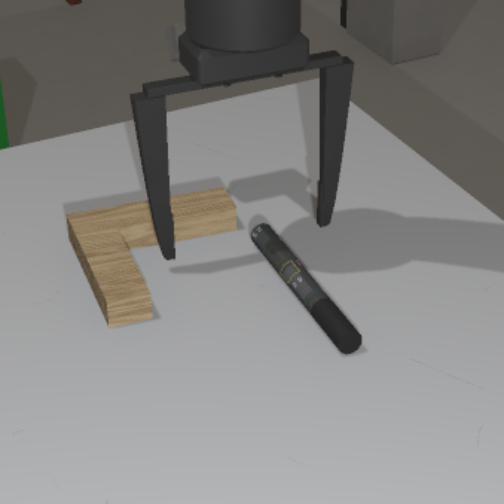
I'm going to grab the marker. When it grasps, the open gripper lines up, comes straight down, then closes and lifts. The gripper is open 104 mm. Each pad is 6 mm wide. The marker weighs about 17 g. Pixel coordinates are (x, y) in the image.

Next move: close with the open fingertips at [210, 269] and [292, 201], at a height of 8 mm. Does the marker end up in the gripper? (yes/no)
no
